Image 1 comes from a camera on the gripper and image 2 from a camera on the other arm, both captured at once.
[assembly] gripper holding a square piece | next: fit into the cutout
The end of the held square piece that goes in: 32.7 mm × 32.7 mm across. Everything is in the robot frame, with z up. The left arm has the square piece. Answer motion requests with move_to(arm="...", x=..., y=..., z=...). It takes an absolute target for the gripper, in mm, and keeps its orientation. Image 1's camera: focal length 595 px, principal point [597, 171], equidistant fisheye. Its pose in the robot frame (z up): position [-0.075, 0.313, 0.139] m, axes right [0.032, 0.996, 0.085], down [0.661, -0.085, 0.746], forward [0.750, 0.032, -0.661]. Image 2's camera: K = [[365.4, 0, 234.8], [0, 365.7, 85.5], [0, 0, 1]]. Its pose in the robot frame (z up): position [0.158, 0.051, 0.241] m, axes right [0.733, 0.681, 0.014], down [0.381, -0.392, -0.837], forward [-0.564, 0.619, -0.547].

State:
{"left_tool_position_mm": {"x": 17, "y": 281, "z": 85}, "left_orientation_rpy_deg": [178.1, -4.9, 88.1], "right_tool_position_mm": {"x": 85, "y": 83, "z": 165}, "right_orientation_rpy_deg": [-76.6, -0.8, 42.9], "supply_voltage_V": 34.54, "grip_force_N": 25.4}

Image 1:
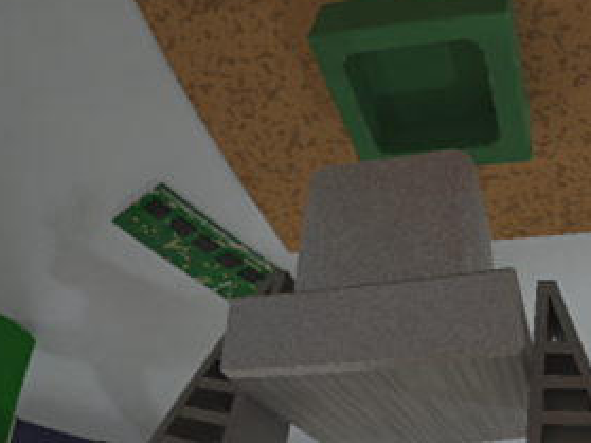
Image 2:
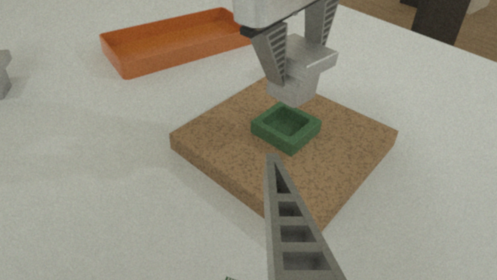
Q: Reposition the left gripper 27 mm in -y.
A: move_to(arm="left", x=17, y=254, z=85)
